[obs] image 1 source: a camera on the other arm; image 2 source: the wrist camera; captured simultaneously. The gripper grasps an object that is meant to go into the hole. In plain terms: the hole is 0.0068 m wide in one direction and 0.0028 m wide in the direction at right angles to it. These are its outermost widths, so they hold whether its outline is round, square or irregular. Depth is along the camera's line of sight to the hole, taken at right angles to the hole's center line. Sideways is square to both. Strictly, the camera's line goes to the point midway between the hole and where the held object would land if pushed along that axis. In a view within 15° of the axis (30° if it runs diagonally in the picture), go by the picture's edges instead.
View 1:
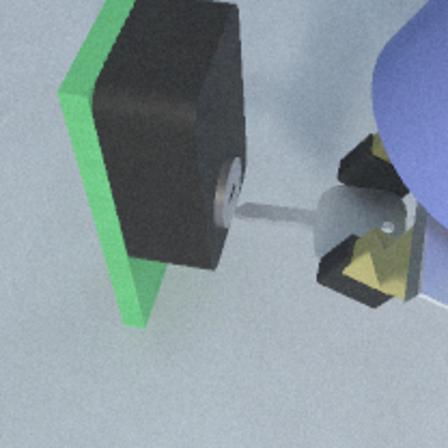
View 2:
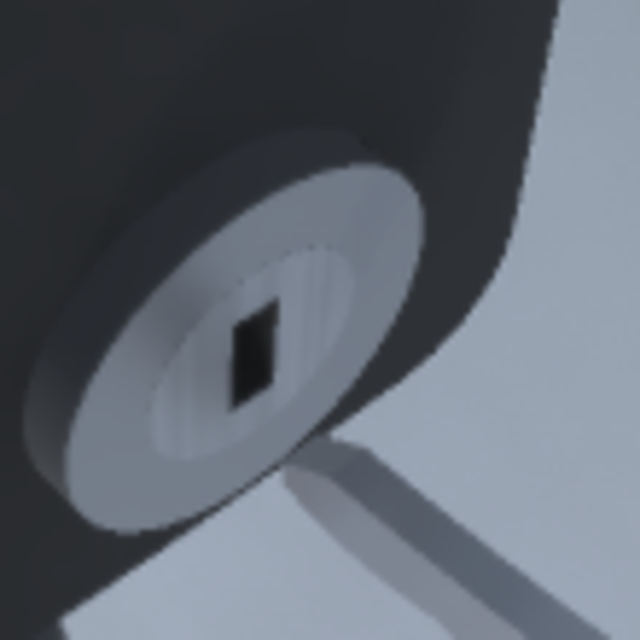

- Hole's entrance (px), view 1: (232, 192)
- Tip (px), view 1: (235, 212)
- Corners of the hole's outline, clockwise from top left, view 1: (234, 180), (235, 186), (229, 204), (229, 198)
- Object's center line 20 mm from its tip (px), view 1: (303, 220)
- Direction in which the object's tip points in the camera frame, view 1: [-0.99, -0.11, 0.06]
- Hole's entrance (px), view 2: (253, 355)
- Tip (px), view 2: (300, 459)
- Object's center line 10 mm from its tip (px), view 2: (465, 596)
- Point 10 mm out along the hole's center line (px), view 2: (420, 504)
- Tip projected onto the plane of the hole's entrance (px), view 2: (263, 425)
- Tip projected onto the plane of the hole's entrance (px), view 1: (227, 211)
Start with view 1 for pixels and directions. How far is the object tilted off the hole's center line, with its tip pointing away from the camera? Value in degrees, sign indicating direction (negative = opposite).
-2
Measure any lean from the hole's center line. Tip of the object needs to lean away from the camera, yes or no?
Yes
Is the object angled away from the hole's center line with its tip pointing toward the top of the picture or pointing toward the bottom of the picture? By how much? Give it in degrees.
2 deg down
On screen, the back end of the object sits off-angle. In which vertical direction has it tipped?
Up
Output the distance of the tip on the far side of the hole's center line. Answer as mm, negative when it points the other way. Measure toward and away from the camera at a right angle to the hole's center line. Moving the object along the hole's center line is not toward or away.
-3.1
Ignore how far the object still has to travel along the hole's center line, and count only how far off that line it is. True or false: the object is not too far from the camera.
True
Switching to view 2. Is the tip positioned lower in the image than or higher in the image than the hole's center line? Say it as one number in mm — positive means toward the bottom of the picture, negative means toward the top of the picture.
2.1
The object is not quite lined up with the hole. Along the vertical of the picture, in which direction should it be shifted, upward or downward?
Upward
